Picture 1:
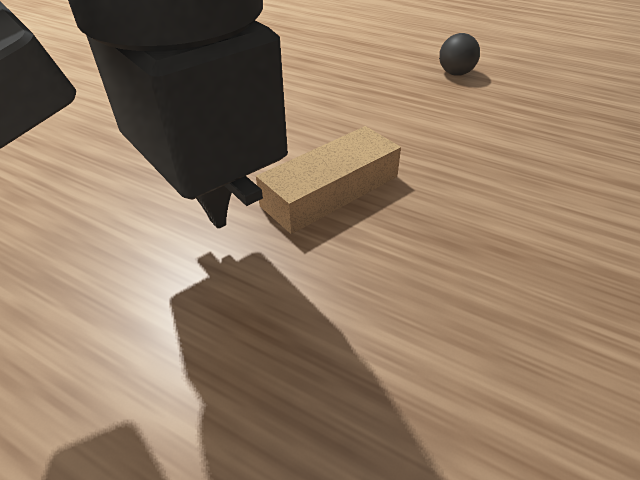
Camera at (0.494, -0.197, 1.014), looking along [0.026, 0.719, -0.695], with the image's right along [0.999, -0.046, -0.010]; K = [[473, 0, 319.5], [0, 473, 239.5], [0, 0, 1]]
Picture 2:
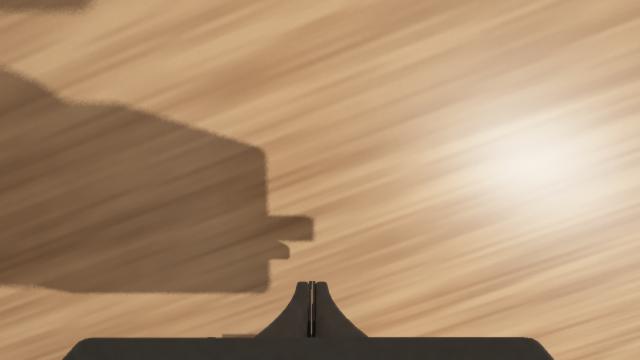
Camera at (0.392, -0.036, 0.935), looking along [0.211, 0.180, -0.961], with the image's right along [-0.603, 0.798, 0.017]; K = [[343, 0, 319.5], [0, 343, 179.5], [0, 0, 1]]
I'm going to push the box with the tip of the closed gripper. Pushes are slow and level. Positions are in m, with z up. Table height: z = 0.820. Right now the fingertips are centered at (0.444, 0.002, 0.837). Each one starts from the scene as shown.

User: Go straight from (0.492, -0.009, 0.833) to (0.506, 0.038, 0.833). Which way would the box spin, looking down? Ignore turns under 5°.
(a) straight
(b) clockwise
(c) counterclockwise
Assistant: b

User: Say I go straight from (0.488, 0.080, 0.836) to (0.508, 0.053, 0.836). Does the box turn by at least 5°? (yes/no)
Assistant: no

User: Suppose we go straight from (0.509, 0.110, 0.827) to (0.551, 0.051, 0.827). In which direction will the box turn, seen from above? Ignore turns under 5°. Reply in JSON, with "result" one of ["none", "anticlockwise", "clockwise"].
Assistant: {"result": "clockwise"}

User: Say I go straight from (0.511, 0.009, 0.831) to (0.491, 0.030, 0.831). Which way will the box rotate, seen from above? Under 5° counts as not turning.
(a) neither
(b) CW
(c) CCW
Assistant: b

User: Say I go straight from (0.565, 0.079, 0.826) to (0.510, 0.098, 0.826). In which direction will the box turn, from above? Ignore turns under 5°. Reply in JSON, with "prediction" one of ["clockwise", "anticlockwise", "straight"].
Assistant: {"prediction": "anticlockwise"}

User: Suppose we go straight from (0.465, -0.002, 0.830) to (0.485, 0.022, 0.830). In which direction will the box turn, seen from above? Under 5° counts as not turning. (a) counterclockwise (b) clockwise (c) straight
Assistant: c

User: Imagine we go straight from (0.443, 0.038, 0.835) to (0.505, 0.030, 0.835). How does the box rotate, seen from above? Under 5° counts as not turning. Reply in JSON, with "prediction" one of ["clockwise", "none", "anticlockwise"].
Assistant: {"prediction": "anticlockwise"}

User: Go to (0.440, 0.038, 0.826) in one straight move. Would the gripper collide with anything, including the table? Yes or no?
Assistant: No

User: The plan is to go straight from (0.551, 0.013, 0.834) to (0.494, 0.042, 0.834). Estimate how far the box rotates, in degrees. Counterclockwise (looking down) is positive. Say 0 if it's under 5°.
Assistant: -29

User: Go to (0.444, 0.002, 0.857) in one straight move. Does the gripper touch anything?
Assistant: No.

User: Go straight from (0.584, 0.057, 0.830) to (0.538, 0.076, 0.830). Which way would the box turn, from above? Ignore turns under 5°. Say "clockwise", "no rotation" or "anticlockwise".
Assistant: anticlockwise

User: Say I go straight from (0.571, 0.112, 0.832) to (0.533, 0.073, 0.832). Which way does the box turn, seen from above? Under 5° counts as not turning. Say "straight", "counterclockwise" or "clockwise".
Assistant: straight

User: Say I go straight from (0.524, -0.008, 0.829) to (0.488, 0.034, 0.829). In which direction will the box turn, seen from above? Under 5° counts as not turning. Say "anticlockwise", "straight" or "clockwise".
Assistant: clockwise

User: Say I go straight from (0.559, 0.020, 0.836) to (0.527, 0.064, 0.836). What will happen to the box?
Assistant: It slides, and turns counterclockwise by about 25° (seen from above).
